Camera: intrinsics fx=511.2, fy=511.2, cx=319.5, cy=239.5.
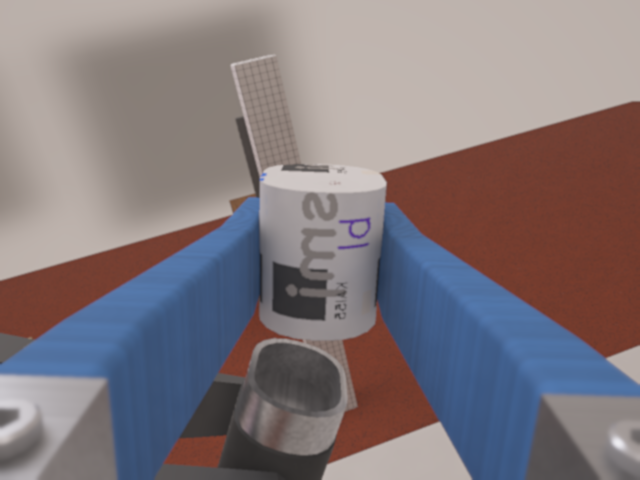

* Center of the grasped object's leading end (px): [317, 306]
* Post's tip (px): [299, 373]
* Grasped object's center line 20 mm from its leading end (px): [320, 230]
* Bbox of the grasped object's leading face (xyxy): [259, 280, 375, 341]
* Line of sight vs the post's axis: 59°
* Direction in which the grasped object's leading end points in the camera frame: [-0.04, 0.95, 0.30]
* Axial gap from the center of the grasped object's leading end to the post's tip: 13.4 mm
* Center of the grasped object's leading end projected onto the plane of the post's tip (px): [302, 352]
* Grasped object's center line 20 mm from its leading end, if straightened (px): [341, 233]

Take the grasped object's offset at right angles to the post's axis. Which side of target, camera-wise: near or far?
Far.

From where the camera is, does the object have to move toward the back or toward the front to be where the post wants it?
front

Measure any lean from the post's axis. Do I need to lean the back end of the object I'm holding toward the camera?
No.

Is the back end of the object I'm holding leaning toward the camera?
Yes.

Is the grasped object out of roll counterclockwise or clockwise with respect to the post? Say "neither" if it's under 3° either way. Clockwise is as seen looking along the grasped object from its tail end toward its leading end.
neither

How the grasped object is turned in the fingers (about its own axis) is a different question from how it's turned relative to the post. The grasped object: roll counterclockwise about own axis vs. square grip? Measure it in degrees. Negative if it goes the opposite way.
0
